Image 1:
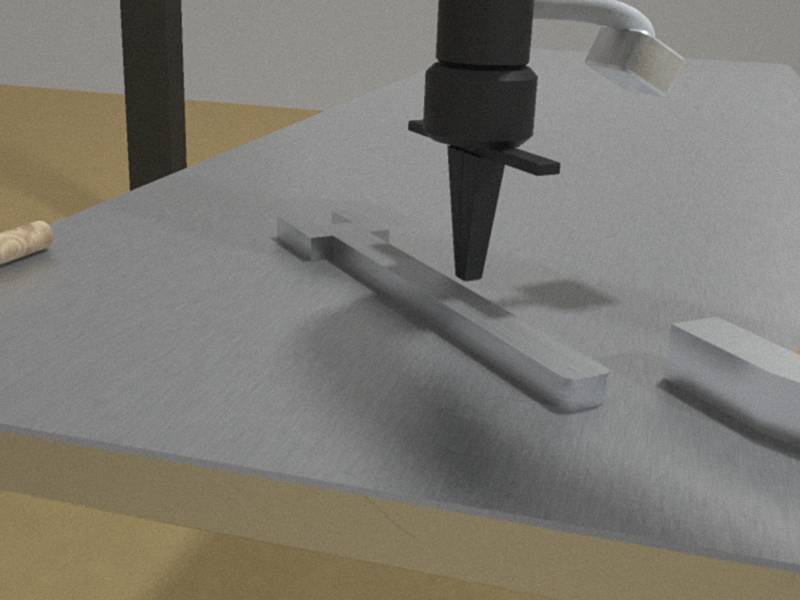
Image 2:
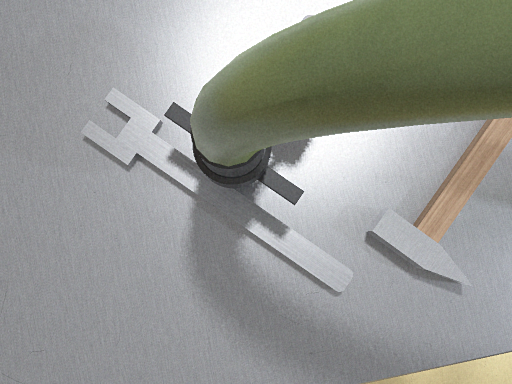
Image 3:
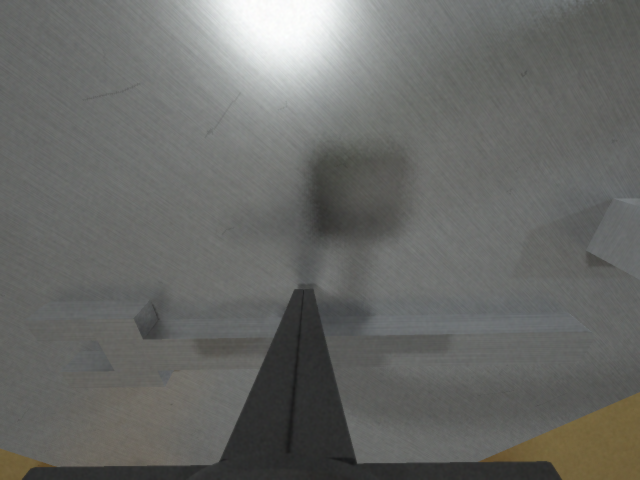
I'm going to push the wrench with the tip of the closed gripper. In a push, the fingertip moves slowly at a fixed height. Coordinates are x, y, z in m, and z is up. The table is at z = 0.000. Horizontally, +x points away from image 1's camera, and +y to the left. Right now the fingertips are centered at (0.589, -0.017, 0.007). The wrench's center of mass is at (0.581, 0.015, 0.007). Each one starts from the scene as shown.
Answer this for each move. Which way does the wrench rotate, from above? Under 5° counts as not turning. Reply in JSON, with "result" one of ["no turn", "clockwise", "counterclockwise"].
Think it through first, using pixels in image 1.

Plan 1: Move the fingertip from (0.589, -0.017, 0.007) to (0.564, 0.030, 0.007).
Center of mass: (410, 281)
Path: (468, 278) to (383, 290)
Looking along the push, its line passes 0.009 m left of the center of mass.
Pushing on the left turns it clockwise.
Answer: {"result": "clockwise"}

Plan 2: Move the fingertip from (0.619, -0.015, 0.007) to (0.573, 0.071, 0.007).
Center of mass: (410, 281)
Path: (462, 262) to (306, 282)
Looking along the push, its line passes 0.019 m right of the center of mass.
Pushing on the right turns it counterclockwise.
Answer: {"result": "counterclockwise"}

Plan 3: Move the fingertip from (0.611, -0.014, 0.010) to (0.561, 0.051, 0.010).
Center of mass: (410, 281)
Path: (460, 261) to (343, 286)
Looking along the push, its line passes 0.006 m right of the center of mass.
Pushing on the right turns it counterclockwise.
Answer: {"result": "counterclockwise"}

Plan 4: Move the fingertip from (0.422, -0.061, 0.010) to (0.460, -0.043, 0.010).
Center of mass: (410, 281)
Path: (608, 408) to (549, 369)
The line of the push goes through the center of mass.
That leaves almost no lever to turn it.
Answer: {"result": "no turn"}

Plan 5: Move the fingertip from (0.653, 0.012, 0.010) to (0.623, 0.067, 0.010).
Center of mass: (410, 281)
Path: (415, 240) to (320, 251)
Looking along the push, its line passes 0.061 m right of the center of mass.
Pushing on the right turns it counterclockwise.
Answer: {"result": "counterclockwise"}
